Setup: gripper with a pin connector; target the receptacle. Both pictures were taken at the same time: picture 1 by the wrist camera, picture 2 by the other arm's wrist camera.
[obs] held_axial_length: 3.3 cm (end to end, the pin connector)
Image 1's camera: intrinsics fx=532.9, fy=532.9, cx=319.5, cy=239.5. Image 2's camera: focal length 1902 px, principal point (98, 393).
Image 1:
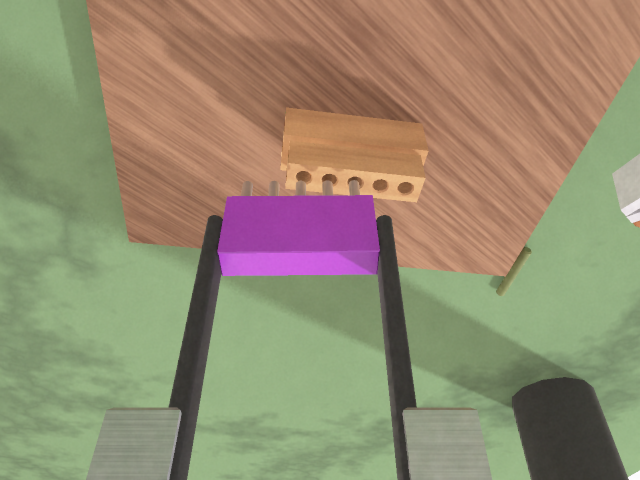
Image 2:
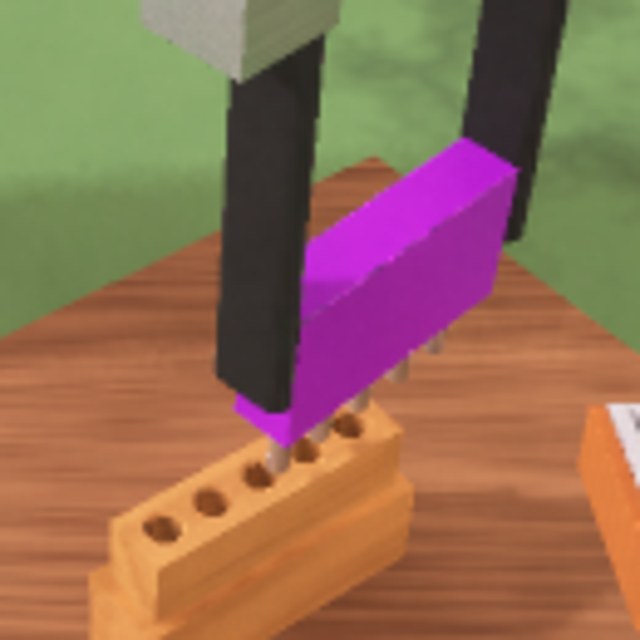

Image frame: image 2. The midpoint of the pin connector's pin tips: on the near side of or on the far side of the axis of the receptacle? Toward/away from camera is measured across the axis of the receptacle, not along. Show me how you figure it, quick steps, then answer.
Image 2: leading end at (358, 404), receptacle at (260, 474)
Image 1: leading end at (300, 184), receptacle at (354, 183)
Let g be the gap along the axis, d the offset away from image 2's camera, and s the offset to the right in image 2
s ≈ 12.0 mm
In image 2 it looks 10.6 mm out along the axis: 0.67 g + 0.74 d - 0.03 s = 10.6
In image 1 it looks -16.2 mm across the axis (right is positive): -0.85 d - 0.53 s = -16.2
Solving: g = 3.6 mm, d = 11.6 mm
So: far side
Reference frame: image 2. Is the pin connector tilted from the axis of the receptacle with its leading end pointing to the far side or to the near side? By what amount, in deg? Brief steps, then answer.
If it were straight, the pin connector would be seen about 45° from end-on
It's seen about 43° from end-on
Its back end leans 45 - 43 = 2° to the near side, so its leading end points to the far side
So: far side, 2°
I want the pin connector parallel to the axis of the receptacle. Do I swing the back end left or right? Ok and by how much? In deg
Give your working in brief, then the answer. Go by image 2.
Leading end at (358, 404)
30 mm back along its center line: (384, 241)
If it were straight, that would be at (379, 236)
The difference has a component of 4.9 px right
At about 8.11 px/mm, that's 4.9 / 8.11 = 0.6 mm
Its back end leans asin(0.6 / 30) = 1° that way, so its leading end points left
So: left, 1°
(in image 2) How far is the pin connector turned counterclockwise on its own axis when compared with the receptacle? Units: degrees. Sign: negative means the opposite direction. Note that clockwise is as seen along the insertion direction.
8
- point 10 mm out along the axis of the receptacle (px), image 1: (356, 205)
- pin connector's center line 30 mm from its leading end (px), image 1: (299, 256)
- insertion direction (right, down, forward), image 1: [0.00, -0.72, 0.69]
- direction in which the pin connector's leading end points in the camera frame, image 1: [-0.01, -0.70, 0.71]
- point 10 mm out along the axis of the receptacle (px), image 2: (264, 422)
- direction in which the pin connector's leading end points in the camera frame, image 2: [-0.01, 0.68, 0.74]
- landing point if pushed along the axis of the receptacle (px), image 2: (355, 421)
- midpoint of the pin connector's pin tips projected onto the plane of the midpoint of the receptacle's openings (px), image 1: (301, 177)
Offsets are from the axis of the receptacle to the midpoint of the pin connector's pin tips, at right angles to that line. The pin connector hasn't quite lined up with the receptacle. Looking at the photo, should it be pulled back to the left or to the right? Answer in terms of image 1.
It should be pulled back to the right.
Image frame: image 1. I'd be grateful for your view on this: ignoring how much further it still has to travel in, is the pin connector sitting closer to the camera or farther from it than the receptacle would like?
closer
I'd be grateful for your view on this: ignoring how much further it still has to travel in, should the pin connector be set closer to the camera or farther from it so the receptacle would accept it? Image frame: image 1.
farther
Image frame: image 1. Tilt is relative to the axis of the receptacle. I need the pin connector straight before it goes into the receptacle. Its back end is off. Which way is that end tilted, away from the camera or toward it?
Toward the camera.
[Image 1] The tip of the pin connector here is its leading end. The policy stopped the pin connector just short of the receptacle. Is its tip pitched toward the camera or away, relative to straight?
Its tip is pitched away from the camera.
